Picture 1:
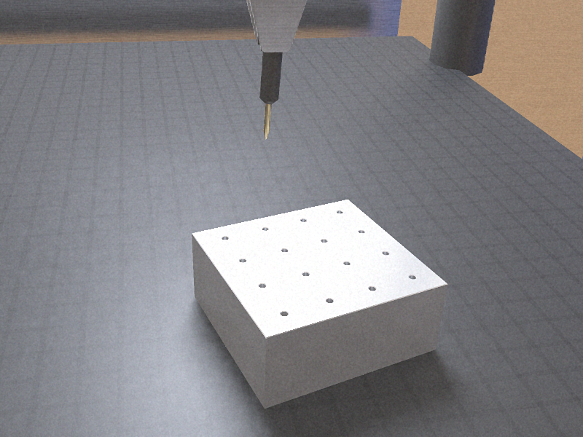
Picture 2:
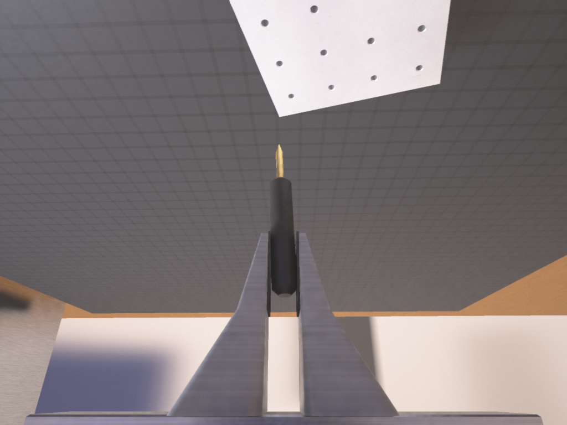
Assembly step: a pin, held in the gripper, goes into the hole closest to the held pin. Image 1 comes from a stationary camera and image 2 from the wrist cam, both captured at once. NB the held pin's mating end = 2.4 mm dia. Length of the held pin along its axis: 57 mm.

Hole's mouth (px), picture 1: [265, 228]
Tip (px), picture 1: [265, 139]
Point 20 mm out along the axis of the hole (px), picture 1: [266, 189]
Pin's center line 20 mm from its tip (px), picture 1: [269, 93]
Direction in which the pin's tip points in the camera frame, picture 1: [-0.09, 0.85, 0.52]
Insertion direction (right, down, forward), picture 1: [-0.04, 0.87, 0.50]
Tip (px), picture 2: [278, 144]
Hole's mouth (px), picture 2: [279, 64]
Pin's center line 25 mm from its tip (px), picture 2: [281, 201]
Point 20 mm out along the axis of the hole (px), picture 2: [279, 98]
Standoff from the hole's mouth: 43.1 mm
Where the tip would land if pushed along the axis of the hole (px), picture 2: [279, 65]
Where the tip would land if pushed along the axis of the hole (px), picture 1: [264, 228]
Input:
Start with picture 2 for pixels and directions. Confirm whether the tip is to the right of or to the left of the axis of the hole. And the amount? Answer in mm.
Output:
0.1 mm left
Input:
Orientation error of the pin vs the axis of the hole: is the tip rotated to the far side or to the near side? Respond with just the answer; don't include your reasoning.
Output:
Far side
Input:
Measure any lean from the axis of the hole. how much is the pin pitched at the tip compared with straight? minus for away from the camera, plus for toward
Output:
-3°
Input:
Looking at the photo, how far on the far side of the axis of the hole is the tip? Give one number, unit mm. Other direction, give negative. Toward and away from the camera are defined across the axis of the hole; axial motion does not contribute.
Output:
+0.6
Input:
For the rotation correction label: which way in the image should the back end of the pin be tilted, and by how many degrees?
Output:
Left, 2°
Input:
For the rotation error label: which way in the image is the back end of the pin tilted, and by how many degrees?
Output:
Right, 2°
